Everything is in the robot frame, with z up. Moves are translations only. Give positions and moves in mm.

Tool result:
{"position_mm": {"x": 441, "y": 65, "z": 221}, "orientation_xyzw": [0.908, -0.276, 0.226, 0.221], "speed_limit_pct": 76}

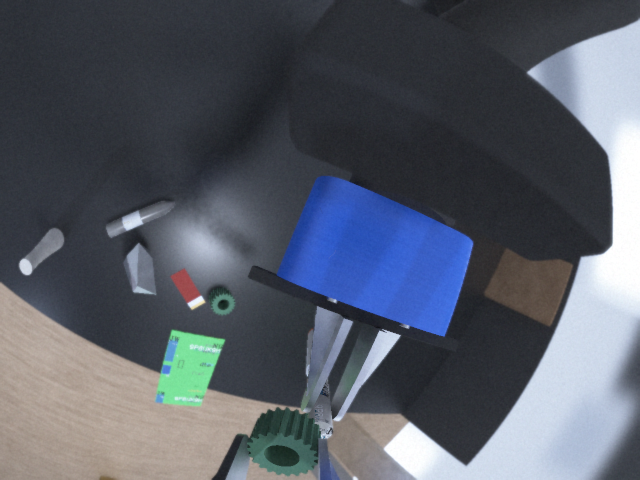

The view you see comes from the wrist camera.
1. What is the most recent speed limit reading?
76%

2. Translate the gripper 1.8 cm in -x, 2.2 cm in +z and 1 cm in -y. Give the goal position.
{"x": 423, "y": 55, "z": 243}
